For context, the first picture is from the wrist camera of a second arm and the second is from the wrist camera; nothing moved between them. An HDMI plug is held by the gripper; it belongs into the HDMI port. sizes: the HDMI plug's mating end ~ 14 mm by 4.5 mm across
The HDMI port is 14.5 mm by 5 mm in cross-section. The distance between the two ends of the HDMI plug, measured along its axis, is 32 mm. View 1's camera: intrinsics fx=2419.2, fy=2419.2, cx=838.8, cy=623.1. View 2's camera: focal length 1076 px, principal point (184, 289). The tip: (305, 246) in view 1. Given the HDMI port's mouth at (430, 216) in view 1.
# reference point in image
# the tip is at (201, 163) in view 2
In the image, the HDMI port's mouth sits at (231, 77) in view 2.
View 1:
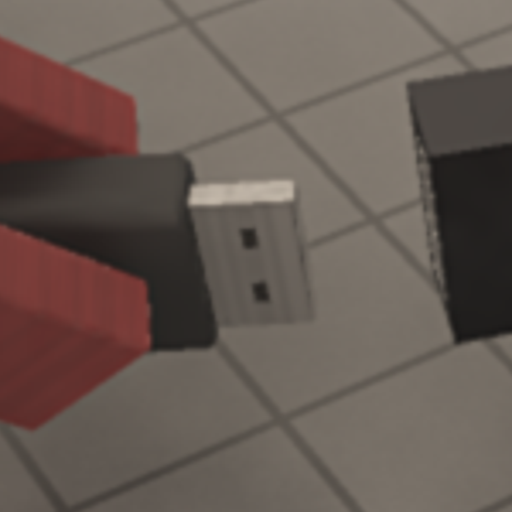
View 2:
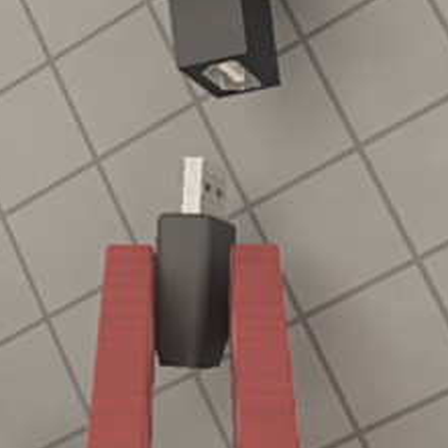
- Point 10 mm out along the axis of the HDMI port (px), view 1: (314, 236)
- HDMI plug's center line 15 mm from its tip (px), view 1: (133, 256)
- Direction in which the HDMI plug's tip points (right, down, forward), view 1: [0.99, -0.07, 0.09]
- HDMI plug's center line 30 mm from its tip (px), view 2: (190, 351)
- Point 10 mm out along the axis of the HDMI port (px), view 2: (239, 141)
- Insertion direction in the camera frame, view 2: [-0.12, -0.99, 0.10]
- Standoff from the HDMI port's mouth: 10.6 mm
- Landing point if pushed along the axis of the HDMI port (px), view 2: (193, 99)
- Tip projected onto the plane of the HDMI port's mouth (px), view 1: (422, 225)
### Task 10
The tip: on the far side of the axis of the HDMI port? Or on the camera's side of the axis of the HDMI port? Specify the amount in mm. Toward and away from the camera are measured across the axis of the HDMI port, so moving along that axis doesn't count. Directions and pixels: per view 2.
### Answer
Far side, 9.5 mm
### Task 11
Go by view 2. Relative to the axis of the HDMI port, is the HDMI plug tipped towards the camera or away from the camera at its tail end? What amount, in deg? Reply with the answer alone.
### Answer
Away, 2.8°
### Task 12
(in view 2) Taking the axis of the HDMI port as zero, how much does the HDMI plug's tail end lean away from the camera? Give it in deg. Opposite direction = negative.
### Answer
2.8
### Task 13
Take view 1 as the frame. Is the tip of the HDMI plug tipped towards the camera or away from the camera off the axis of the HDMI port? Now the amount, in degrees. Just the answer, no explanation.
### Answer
Towards, 8.4°
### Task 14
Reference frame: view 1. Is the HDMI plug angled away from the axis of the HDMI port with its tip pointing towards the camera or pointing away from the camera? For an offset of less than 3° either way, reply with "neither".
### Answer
Towards
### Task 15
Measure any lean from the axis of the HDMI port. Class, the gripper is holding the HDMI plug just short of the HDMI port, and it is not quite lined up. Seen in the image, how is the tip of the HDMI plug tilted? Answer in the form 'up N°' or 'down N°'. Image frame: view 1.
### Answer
down 6.6°
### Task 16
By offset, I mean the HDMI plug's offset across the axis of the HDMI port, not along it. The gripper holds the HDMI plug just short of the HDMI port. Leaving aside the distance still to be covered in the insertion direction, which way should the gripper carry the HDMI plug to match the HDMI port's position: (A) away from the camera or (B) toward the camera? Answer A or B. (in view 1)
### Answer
B
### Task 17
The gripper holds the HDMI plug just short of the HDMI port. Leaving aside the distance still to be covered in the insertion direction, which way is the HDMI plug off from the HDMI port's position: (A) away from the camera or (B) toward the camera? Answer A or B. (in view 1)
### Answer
A
